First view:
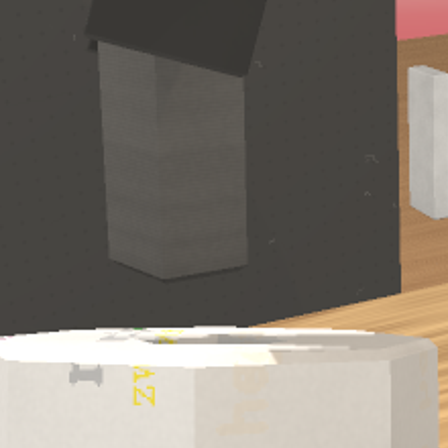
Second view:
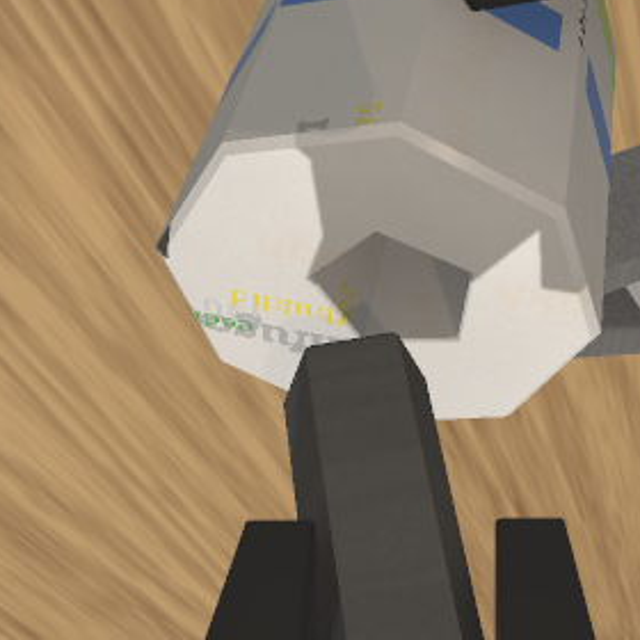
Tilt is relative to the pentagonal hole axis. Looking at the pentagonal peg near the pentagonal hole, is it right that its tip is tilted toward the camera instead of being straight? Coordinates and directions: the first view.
No
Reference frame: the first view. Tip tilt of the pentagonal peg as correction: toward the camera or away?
As correction, the tip should be tilted 20° toward the camera.
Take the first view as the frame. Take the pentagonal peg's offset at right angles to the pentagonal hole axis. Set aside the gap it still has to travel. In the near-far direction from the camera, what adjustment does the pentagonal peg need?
Move it nearer the camera.
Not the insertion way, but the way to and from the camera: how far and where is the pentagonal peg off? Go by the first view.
3.4 mm too far from the camera
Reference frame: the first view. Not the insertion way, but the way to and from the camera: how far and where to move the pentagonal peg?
3.4 mm closer to the camera
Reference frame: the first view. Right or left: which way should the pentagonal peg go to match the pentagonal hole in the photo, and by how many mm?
Right, 4.0 mm
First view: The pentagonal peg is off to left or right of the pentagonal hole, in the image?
Left
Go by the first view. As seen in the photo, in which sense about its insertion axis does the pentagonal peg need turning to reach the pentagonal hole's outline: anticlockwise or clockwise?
clockwise
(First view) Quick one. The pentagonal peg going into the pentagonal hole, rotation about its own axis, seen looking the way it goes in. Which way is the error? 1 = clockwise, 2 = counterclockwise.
2
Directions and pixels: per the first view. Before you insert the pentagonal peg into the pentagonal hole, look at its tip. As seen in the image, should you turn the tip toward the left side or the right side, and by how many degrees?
The left side, 2 degrees
